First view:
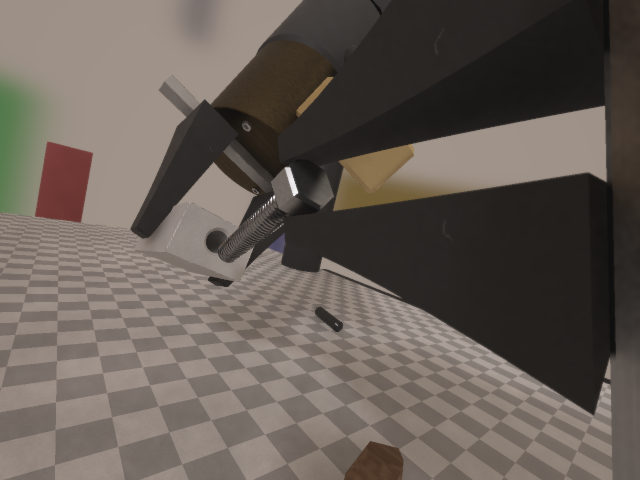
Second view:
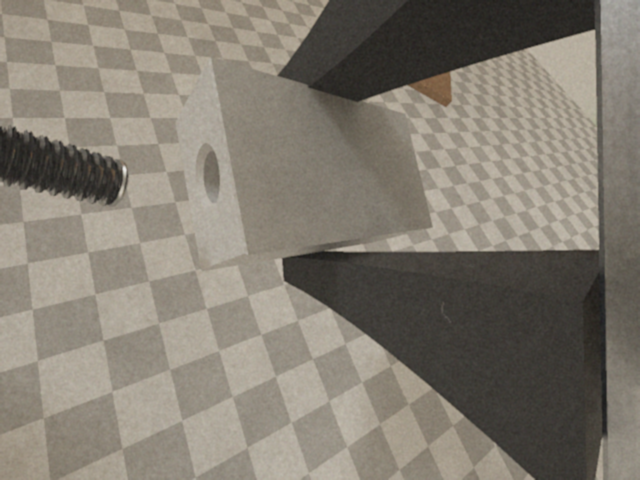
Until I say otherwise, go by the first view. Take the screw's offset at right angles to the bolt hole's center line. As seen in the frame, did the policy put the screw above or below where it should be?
Below
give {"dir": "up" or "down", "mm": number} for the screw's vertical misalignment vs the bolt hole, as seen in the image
{"dir": "down", "mm": 4.1}
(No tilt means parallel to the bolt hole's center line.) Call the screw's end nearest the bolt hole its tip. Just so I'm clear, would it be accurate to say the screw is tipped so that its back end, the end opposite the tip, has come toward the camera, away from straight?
Yes
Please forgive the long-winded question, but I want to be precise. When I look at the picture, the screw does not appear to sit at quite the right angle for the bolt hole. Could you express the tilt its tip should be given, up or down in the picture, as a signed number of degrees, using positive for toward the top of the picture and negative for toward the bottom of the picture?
+20.0°
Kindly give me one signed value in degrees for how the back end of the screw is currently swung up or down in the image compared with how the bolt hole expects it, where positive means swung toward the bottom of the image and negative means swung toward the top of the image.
-20.0°
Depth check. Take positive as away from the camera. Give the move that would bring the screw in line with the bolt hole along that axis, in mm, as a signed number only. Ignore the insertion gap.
+1.8
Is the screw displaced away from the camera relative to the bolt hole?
No
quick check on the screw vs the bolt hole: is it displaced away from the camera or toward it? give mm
toward the camera, 1.8 mm
